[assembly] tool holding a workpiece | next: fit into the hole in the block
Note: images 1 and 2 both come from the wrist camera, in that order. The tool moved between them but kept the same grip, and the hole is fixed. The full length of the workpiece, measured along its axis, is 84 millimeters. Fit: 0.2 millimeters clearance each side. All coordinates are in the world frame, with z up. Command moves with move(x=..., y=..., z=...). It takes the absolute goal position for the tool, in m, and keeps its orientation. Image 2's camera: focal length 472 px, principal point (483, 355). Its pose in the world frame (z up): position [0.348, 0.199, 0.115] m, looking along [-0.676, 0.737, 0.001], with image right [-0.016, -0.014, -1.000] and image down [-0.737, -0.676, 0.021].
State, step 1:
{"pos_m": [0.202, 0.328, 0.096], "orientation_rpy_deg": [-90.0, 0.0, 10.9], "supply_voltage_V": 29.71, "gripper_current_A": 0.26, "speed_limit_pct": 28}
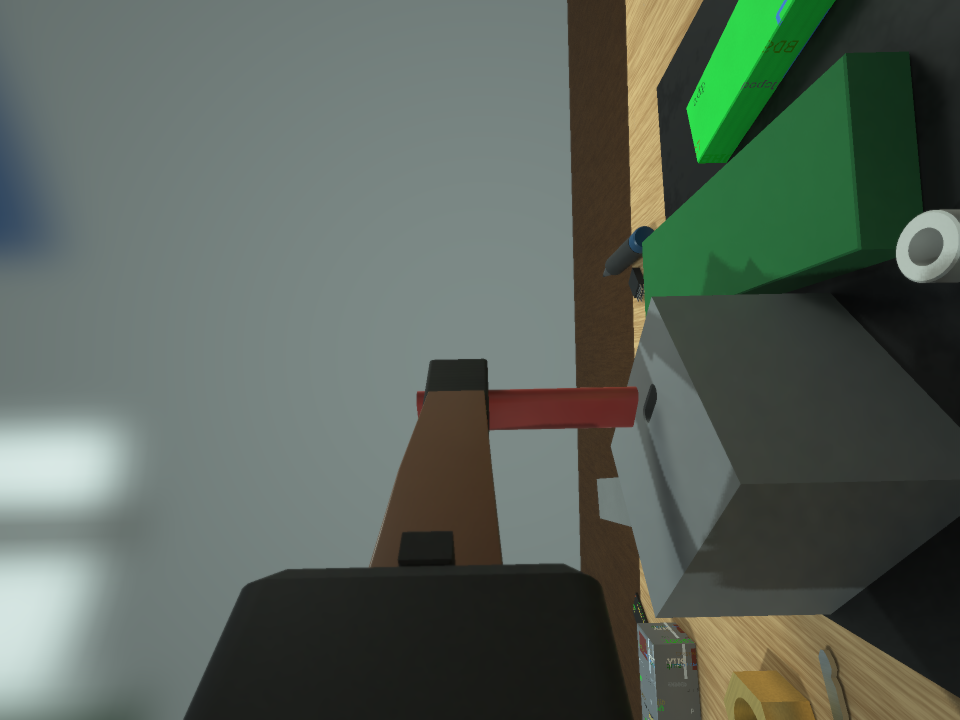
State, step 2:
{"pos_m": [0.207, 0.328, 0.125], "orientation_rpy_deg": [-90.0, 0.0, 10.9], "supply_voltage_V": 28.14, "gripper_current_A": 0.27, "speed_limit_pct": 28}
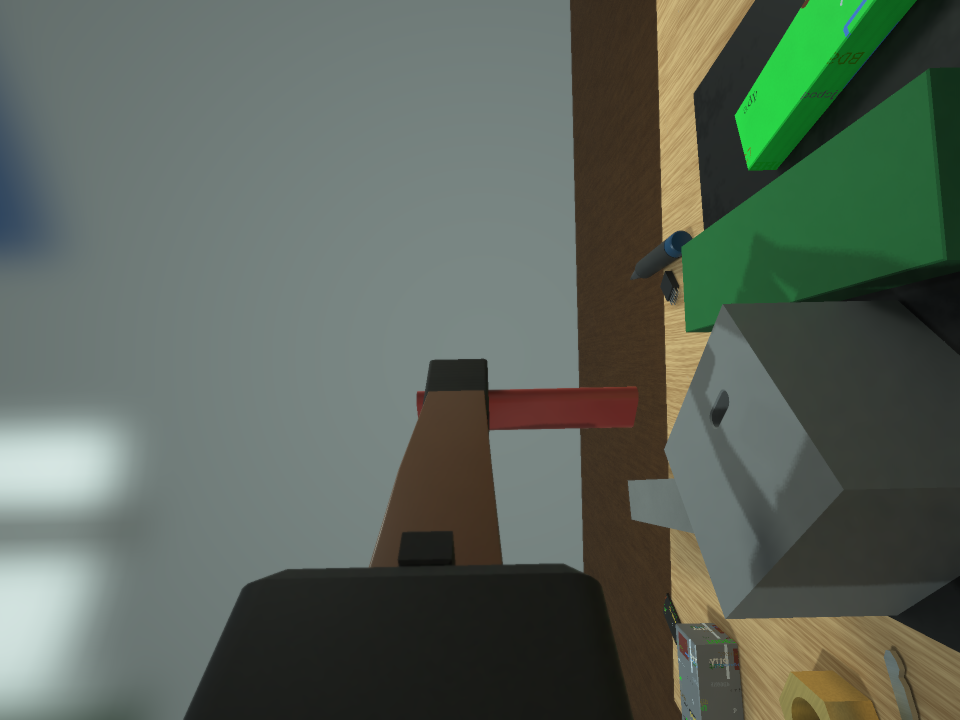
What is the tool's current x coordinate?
0.207 m

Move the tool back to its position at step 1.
move(x=0.202, y=0.328, z=0.096)
